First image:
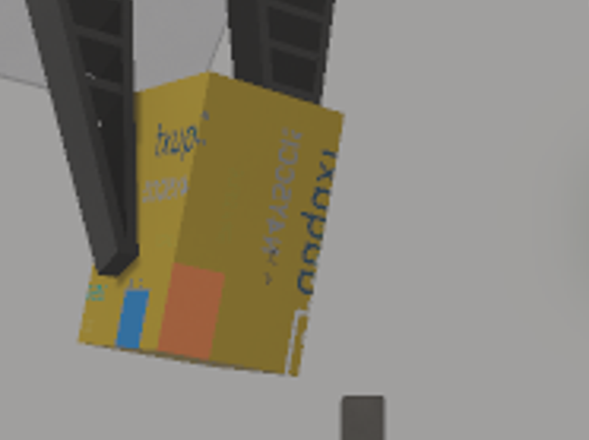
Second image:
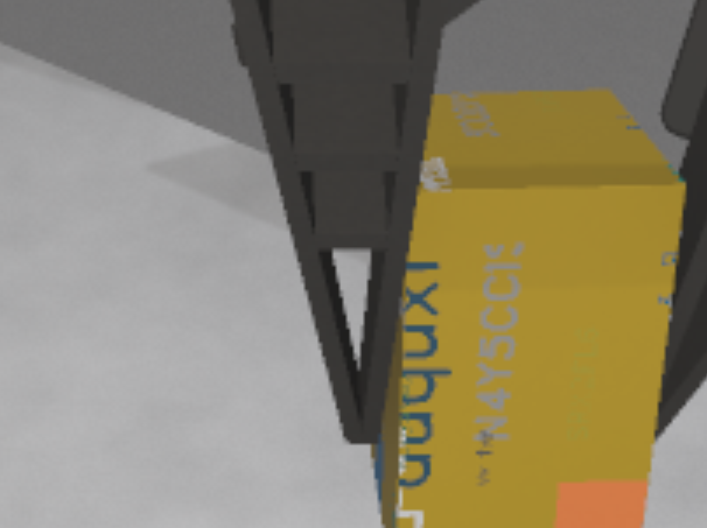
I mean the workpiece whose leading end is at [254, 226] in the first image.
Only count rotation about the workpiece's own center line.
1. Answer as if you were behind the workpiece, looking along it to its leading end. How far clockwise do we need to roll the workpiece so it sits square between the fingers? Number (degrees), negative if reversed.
+2
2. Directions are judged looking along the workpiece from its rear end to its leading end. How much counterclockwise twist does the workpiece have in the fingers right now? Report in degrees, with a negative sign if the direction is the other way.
+2
